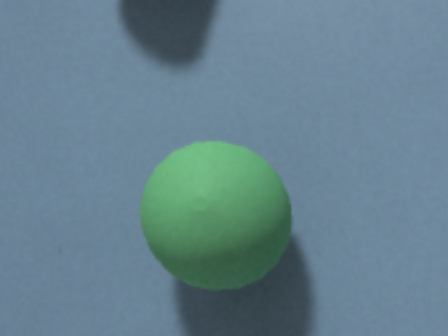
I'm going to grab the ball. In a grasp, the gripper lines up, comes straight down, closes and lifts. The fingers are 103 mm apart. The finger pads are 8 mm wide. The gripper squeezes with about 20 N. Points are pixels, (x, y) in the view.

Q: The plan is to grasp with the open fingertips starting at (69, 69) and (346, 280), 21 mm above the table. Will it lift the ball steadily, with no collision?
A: Yes
